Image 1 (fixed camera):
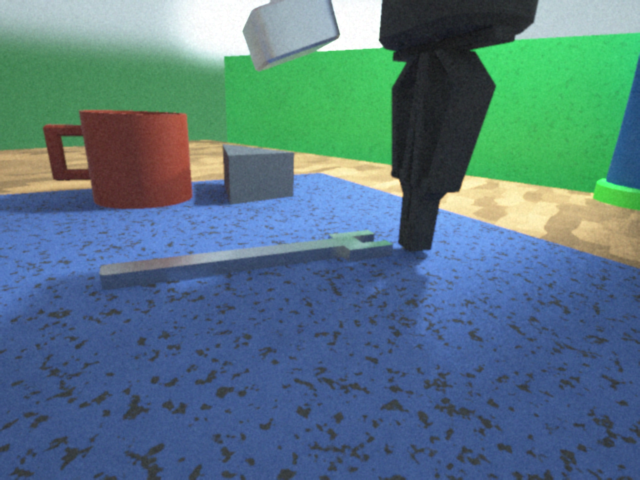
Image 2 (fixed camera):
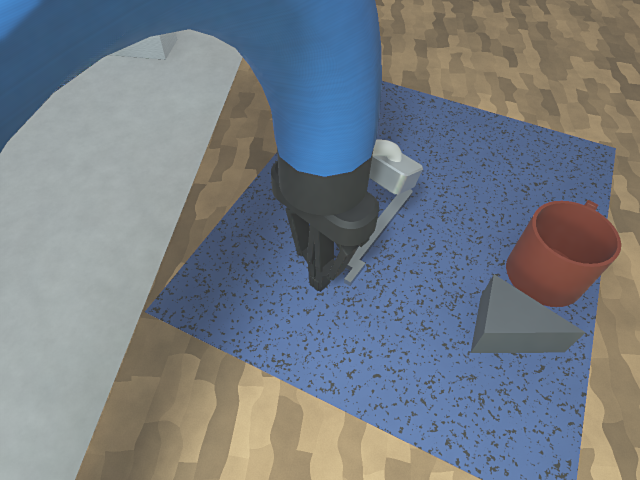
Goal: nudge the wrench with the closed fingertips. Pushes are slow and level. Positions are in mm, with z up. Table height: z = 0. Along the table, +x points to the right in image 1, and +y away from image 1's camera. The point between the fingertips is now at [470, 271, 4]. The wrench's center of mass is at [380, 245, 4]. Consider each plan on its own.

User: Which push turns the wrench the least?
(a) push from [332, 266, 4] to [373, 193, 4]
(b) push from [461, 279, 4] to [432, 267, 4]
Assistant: (b)

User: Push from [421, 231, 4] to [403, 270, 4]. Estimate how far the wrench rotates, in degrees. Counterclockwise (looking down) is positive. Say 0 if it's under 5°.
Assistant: 19

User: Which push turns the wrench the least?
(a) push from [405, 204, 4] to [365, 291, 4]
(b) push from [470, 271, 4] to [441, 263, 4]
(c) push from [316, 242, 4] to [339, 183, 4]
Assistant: (b)
